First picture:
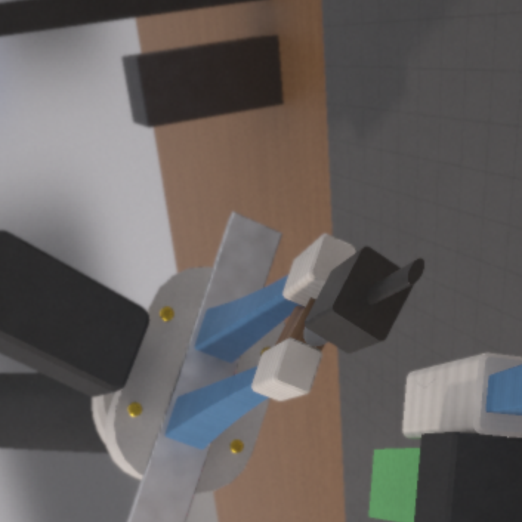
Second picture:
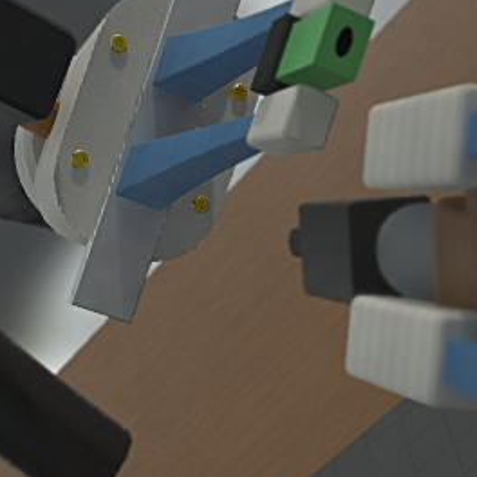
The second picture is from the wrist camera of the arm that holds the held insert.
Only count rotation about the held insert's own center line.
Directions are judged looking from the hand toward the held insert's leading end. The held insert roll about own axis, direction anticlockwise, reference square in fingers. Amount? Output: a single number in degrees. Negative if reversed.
9

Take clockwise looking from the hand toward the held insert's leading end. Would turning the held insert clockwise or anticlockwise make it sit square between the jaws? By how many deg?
Clockwise, 9°

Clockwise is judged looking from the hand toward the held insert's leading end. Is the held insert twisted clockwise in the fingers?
No
